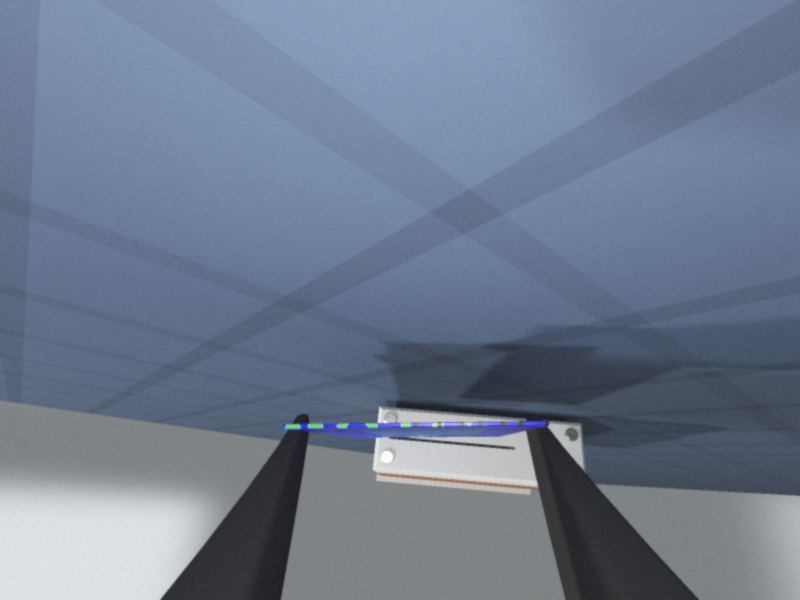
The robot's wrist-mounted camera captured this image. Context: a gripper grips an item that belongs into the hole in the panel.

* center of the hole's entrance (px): [451, 442]
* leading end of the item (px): [430, 436]
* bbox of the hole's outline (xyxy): [391, 436, 512, 449]
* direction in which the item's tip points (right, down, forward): [0.11, 0.34, 0.94]
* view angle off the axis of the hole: 8°
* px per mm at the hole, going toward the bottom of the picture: 2.4

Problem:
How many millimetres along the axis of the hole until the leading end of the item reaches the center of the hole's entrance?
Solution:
Can't tell exactly when looking along the axis: roughly 9 to 29 mm. A side view would help.
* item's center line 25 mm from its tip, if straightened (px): [434, 428]
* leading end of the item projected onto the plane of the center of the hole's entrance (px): [427, 440]

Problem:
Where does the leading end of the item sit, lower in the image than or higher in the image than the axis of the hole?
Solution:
higher

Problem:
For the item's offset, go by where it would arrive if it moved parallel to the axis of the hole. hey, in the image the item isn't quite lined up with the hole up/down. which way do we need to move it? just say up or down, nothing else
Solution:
down

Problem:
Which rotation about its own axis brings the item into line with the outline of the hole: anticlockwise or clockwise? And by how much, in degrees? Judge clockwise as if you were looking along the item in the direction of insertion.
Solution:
5° clockwise

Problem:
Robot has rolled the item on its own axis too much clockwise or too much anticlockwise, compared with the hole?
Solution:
anticlockwise

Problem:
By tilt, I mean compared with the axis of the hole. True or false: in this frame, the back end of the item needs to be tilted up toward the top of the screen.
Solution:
True

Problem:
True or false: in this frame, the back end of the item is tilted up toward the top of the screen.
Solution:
False

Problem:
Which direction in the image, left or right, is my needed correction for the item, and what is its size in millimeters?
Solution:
Right, 10.5 mm

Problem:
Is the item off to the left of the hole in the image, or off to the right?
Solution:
It's off to the left.

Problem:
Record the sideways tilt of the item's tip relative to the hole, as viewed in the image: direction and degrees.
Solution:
Right, 6°

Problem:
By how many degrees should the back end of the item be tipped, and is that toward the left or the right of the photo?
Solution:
6°, toward the right.
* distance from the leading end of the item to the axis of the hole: 10.6 mm
